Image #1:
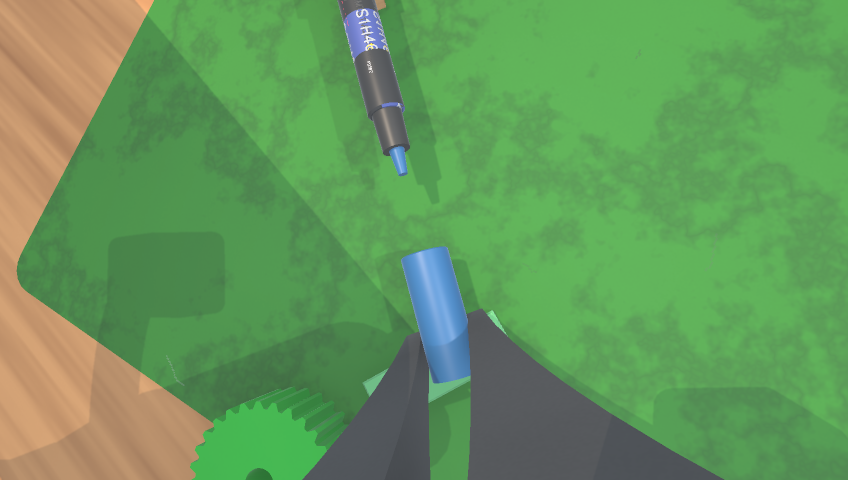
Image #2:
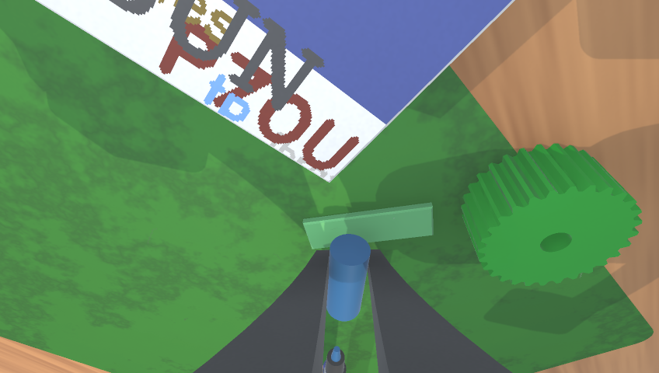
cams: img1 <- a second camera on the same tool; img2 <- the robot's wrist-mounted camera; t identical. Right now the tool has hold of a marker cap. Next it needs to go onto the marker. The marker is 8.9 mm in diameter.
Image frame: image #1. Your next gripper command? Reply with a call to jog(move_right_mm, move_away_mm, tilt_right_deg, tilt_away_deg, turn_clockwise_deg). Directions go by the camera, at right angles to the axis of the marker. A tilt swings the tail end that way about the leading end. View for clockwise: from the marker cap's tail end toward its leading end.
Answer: jog(0.1, -7.7, 0, 0, 0)
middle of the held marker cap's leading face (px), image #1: [424, 253]
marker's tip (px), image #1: [403, 174]
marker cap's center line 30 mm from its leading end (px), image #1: [451, 355]
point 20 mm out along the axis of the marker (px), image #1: [421, 241]
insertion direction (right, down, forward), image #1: [-0.26, -0.95, 0.17]
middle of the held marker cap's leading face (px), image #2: [343, 305]
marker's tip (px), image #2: [336, 349]
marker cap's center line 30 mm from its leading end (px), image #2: [348, 259]
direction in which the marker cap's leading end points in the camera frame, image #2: [-0.04, 0.77, 0.64]
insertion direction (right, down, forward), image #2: [-0.04, 0.77, 0.64]
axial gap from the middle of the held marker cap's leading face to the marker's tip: 2.23 cm
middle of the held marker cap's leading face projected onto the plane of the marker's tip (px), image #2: [340, 332]
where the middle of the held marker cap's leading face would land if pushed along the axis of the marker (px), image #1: [404, 182]

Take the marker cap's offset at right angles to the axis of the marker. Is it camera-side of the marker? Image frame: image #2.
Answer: No.

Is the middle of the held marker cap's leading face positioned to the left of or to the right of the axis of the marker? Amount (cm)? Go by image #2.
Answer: right, 0.06 cm

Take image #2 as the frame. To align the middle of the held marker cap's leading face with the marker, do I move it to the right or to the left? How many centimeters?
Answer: left, 0.06 cm
